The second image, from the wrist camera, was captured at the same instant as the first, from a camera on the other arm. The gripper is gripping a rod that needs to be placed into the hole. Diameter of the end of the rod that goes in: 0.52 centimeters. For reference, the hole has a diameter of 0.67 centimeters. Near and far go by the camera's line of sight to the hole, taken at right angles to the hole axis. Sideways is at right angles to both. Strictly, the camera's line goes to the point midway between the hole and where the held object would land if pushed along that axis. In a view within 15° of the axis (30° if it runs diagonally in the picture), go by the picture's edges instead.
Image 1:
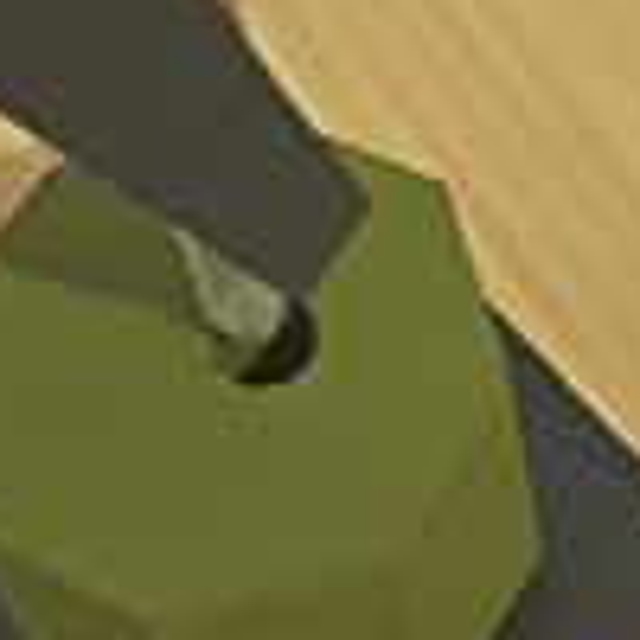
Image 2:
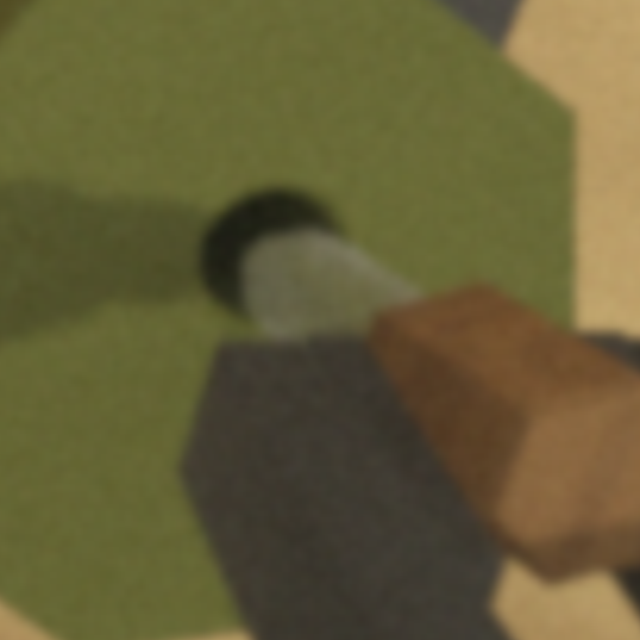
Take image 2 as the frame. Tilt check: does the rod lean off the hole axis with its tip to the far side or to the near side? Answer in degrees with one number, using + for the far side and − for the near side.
0

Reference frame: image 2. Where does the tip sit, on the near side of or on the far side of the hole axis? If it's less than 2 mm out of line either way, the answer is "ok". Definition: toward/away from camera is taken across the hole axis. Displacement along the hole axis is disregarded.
ok
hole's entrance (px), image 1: [263, 338]
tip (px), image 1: [254, 324]
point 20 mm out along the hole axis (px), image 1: [202, 145]
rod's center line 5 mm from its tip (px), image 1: [239, 279]
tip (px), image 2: [272, 265]
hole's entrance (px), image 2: [270, 256]
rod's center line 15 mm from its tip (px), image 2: [424, 368]
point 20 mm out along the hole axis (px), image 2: [477, 395]
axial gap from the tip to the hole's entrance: 1 mm
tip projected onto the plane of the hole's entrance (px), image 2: [260, 257]
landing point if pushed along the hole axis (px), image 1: [257, 335]

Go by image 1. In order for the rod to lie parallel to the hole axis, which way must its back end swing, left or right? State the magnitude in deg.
0 degrees
